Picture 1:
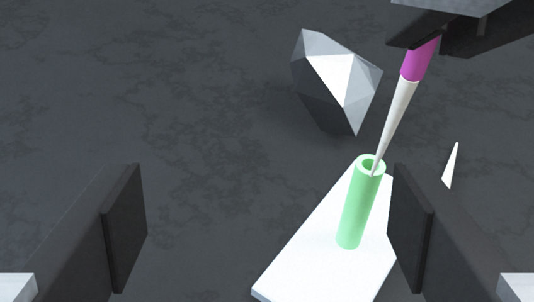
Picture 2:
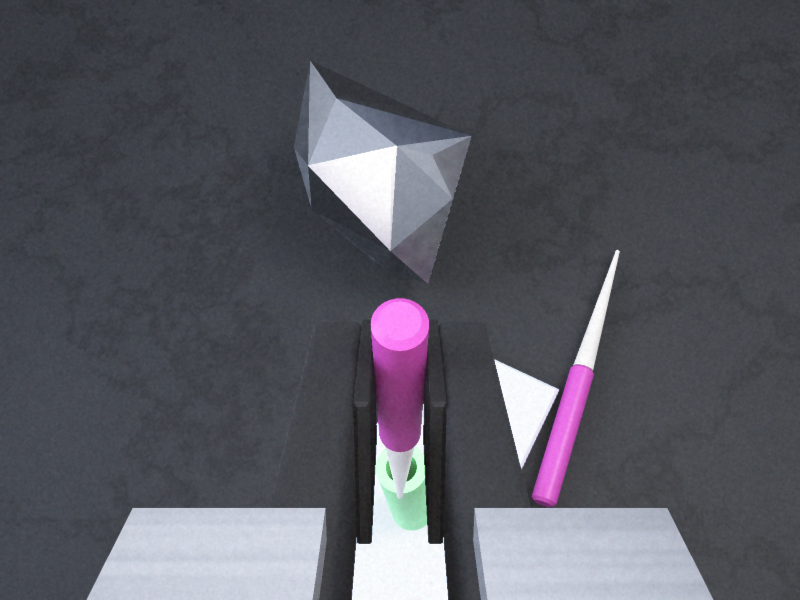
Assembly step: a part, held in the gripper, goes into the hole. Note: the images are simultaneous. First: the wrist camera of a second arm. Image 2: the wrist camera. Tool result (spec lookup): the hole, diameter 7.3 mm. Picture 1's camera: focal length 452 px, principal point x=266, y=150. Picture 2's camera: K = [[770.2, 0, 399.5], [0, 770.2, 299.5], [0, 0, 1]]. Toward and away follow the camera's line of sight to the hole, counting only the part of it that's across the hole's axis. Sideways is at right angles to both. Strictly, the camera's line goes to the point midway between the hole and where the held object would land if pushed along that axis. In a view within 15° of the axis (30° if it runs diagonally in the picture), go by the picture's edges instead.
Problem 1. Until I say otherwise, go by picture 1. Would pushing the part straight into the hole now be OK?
Not yet. Tilt the part's upper end 3° to the left and 3° toward the viewer, pivoting on its tip. Move the part 0.1 cm to the left and 0.7 cm away from the viewer. Then guide it straight in.
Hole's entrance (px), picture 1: x=370, y=164
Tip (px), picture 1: x=371, y=176
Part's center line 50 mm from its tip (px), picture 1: x=415, y=64
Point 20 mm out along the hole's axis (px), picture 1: x=382, y=126
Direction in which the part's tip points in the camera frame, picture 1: [-0.13, 0.74, 0.66]
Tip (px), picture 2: x=399, y=496
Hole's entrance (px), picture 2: x=401, y=467
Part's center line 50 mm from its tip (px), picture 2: x=399, y=424
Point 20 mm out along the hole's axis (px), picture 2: x=395, y=443
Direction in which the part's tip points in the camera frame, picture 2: [0.00, 0.47, 0.88]
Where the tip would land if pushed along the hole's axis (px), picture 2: x=400, y=496
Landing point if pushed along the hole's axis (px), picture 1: x=370, y=176
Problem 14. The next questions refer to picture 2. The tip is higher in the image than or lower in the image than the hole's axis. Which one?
Lower
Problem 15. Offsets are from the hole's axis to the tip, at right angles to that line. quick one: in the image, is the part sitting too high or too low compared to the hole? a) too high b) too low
b
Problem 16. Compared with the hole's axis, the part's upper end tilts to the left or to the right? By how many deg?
Right, 4°
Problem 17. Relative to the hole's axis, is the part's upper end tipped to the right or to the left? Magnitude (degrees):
Right, 4°
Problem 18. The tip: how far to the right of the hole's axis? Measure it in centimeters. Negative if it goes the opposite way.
0.0
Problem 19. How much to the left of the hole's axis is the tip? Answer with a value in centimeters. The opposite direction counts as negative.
0.0
